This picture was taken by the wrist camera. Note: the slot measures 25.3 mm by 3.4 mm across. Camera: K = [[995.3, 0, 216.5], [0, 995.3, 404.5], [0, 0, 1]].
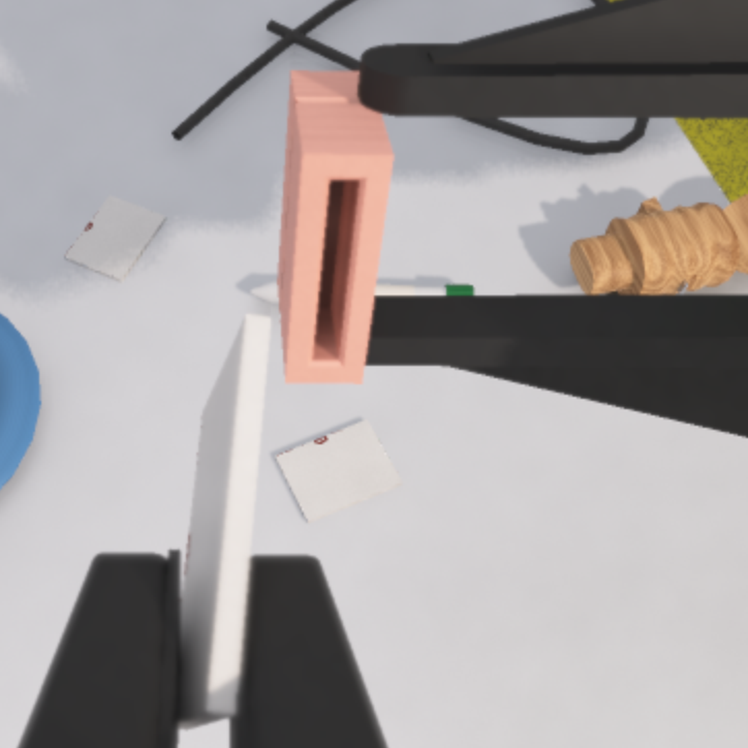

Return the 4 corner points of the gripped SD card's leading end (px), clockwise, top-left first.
[246, 311], [271, 315], [222, 412], [202, 409]
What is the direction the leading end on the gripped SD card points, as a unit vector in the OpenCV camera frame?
[0.10, -0.93, 0.36]
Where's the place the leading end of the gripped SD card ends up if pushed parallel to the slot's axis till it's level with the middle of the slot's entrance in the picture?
[230, 224]
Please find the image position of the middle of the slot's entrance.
[334, 278]
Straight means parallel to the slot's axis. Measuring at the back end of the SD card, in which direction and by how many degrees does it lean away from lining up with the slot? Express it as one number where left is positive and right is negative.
+9°
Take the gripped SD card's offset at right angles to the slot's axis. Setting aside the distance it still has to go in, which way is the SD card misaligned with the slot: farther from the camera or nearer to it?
Nearer
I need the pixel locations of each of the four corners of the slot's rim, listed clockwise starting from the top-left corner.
[329, 181], [360, 182], [339, 363], [312, 362]
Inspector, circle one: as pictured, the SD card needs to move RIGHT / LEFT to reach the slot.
Right
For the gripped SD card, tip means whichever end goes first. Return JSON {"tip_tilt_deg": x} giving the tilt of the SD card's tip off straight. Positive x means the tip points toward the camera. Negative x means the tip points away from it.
{"tip_tilt_deg": 28}
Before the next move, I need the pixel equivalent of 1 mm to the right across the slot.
8.4
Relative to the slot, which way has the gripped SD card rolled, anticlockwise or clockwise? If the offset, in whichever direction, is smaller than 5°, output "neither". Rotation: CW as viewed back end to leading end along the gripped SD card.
Clockwise
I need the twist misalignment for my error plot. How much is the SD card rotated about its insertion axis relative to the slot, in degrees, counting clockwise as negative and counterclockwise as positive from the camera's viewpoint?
-10°
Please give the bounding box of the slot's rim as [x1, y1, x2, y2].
[312, 181, 360, 363]
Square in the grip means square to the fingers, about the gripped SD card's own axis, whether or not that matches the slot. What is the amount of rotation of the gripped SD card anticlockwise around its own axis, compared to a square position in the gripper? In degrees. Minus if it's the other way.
-9
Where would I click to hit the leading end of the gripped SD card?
[232, 368]
